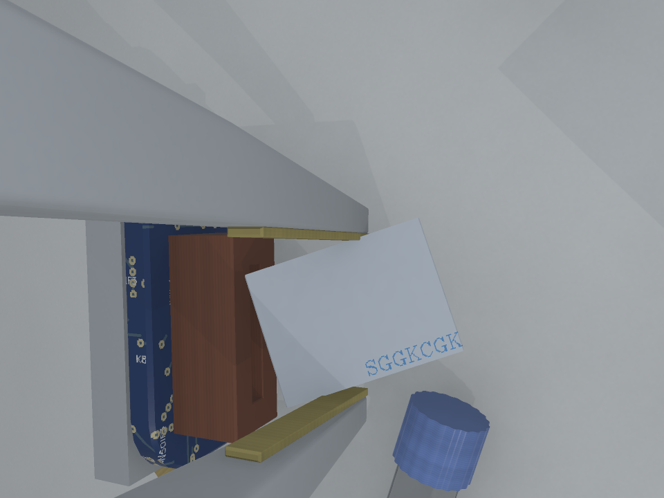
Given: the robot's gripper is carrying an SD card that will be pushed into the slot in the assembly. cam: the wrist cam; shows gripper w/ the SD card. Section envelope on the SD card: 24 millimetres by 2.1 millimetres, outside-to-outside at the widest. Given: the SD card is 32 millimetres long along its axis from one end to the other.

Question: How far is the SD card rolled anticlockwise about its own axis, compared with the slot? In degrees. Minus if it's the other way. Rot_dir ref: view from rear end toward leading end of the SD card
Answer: -3

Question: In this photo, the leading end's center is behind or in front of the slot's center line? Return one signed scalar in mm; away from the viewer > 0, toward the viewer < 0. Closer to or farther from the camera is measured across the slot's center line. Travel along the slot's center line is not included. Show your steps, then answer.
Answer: Leading end at x=266, y=340, slot at x=256, y=332
Gap along the axis ≈ 5.5 mm
Pushed straight in, it lands at x=239, y=338
Its miss has a component of 16.9 px toward the viewer
Scale that way ≈ 2.88 px/mm
Offset = 16.9 / 2.88 = 5.9 mm
Final answer: -5.9

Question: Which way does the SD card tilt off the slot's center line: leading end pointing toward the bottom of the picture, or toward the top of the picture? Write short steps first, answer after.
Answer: Leading end at x=266, y=340
30 mm back along its center line: x=429, y=286
If it were straight, that would be at x=434, y=354
The difference has a component of 70.2 px toward the top of the picture
At about 6.13 px/mm, that's 70.2 / 6.13 = 11.5 mm
Its rear end leans asin(11.5 / 30) = 23° that way, so its leading end points toward the bottom of the picture
Final answer: Down

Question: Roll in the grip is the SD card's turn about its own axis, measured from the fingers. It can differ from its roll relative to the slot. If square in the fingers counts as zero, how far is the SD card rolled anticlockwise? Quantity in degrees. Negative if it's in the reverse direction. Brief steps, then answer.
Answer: Across its leading end, its midline runs from x=245, y=275 to x=287, y=407
Square in the fingers, that would run from x=244, y=275 to x=287, y=405
So it's rolled about 4° clockwise
Final answer: -4

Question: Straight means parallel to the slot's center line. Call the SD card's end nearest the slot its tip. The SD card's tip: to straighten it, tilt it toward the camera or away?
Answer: Away, by 19°.

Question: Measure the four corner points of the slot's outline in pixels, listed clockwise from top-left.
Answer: x=249, y=265, x=260, y=263, x=263, y=397, x=252, y=403

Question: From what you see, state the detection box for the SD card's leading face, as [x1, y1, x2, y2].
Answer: [244, 275, 287, 408]

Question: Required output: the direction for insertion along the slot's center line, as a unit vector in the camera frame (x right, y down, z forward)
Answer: [-0.91, -0.01, 0.41]

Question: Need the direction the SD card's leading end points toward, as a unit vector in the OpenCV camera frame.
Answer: [-0.95, 0.31, 0.03]
